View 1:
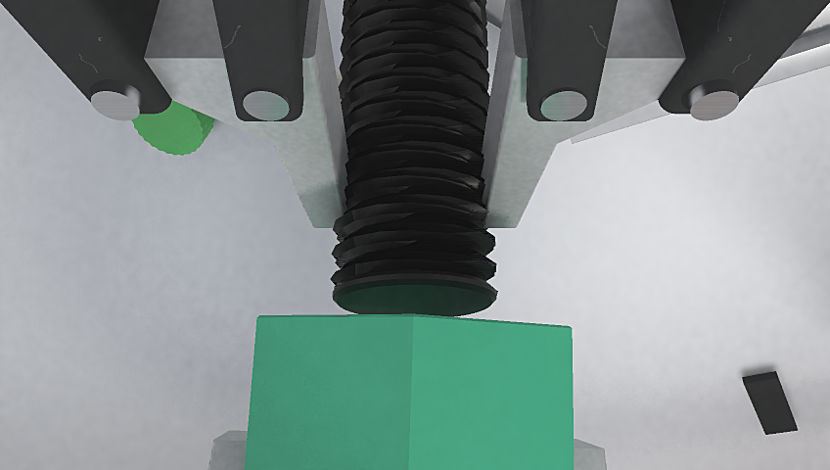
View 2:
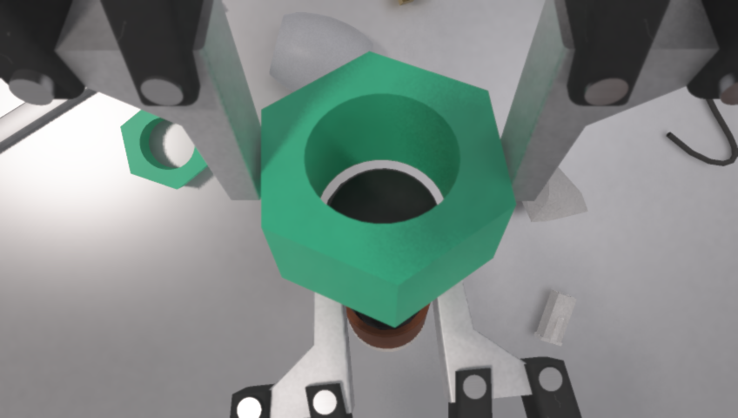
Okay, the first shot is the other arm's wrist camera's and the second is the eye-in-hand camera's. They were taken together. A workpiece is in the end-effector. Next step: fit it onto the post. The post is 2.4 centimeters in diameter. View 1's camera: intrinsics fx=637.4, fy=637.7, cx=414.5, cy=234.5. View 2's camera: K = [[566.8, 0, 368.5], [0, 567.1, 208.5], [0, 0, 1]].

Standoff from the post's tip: 3.0 mm

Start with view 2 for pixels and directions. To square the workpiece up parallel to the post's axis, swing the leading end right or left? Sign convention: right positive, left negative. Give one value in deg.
2
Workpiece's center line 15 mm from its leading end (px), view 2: (381, 172)
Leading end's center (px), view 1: (414, 325)
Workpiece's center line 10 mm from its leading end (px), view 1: (412, 399)
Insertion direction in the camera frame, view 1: [0.00, -0.95, 0.32]
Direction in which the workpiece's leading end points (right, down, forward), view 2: [0.02, 0.48, 0.88]

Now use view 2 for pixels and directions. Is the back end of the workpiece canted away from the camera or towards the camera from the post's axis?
Away
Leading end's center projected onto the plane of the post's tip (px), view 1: (414, 304)
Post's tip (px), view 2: (382, 220)
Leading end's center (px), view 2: (381, 214)
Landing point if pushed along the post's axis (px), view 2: (382, 220)
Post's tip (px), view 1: (414, 304)

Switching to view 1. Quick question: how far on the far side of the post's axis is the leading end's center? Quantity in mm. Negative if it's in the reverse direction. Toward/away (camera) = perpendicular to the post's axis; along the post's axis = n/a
0.1

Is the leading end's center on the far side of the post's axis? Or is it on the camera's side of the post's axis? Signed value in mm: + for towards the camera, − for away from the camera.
-0.1
